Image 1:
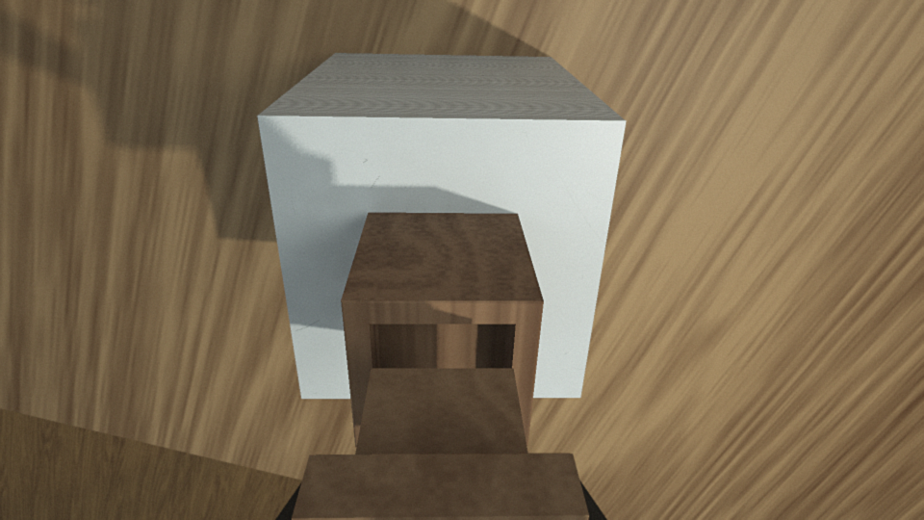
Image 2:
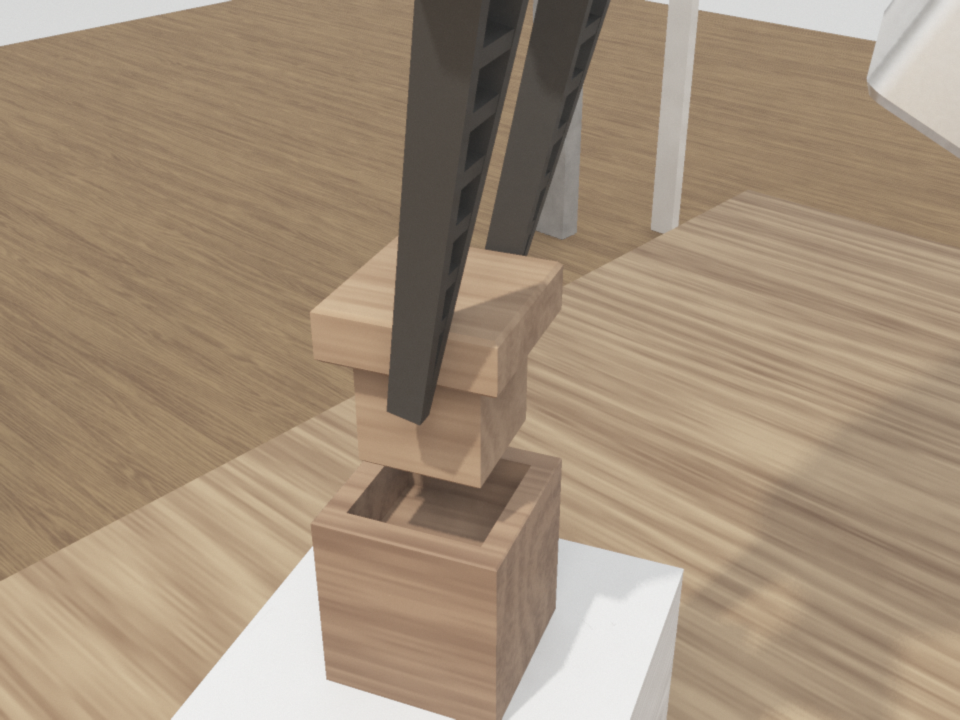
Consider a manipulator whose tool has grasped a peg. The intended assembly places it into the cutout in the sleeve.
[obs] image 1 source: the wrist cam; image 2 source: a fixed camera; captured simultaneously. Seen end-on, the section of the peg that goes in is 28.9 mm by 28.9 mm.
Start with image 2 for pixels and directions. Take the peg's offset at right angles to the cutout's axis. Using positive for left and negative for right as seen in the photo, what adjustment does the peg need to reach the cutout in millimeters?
+1 mm
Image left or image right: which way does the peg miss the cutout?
Image right
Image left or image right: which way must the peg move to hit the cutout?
Image left
